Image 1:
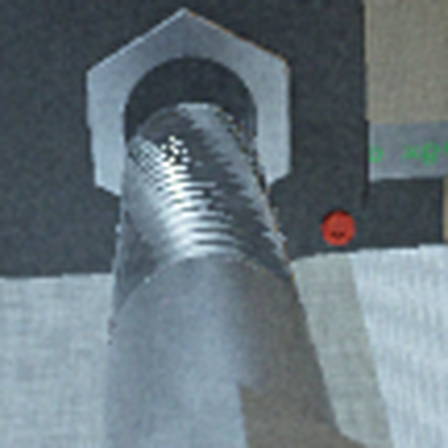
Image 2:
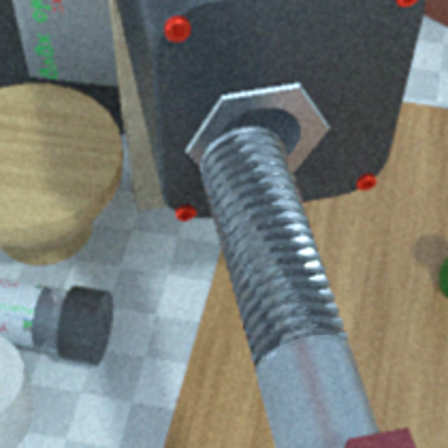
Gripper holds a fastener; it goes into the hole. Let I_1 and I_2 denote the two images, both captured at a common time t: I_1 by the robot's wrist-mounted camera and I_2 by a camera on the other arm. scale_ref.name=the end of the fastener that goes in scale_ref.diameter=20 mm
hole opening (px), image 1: (190, 123)
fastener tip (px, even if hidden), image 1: (190, 165)
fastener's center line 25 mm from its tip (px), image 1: (197, 230)
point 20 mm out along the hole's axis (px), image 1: (195, 166)
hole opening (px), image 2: (258, 140)
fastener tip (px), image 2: (240, 156)
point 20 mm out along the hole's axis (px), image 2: (279, 206)
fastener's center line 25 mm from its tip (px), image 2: (266, 241)
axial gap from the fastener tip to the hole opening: 4.1 mm
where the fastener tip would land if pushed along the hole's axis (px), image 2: (237, 143)
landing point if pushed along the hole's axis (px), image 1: (189, 156)
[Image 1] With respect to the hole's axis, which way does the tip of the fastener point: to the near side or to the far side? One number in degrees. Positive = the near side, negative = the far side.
0
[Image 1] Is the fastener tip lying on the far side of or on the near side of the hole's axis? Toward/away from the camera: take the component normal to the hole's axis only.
far side
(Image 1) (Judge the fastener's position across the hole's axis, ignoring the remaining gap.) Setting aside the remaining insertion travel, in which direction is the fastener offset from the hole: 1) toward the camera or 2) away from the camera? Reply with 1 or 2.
2
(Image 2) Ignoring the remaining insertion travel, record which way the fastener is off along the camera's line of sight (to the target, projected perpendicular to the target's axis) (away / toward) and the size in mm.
Toward, 1.6 mm
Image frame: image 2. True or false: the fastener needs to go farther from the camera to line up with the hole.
True
